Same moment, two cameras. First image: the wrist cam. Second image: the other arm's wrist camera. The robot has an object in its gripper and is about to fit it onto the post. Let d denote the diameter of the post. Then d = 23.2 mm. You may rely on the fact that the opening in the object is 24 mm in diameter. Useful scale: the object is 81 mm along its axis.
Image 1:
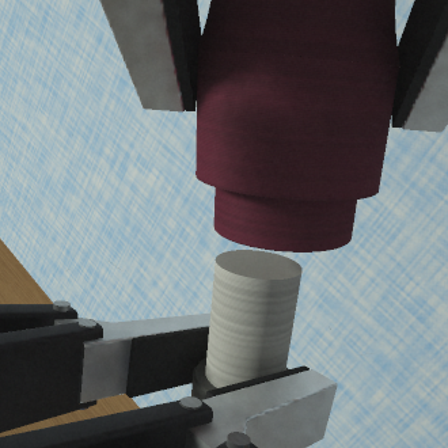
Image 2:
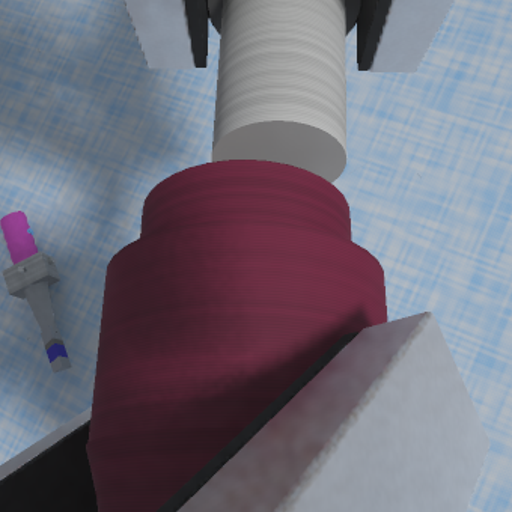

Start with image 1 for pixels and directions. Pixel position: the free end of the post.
(259, 263)

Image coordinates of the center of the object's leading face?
(282, 231)

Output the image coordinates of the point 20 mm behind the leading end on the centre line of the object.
(290, 149)

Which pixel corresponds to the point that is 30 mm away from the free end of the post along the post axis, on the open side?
(273, 146)

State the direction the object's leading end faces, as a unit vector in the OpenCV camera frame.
[-0.08, 0.90, 0.43]

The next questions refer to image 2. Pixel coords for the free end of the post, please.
(278, 162)

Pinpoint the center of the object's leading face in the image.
(246, 219)

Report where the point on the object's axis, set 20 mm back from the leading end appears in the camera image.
(244, 330)

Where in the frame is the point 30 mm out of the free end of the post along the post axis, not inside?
(273, 329)

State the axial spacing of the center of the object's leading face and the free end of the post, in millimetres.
10.2

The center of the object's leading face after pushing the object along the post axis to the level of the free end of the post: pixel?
(249, 167)

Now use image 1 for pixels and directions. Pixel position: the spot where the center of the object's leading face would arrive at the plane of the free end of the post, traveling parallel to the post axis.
(277, 269)

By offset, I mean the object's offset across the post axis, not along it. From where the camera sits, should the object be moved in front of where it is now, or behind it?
behind

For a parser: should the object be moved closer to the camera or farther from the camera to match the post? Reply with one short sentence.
It should be moved farther from the camera.

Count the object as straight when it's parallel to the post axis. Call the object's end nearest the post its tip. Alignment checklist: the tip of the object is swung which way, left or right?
right

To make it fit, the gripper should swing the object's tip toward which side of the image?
Left

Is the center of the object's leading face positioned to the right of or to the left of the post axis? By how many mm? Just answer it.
5.0 mm right

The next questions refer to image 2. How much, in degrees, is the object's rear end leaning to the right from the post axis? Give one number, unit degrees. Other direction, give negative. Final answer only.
2

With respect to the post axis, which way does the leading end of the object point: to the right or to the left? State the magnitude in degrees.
2° left
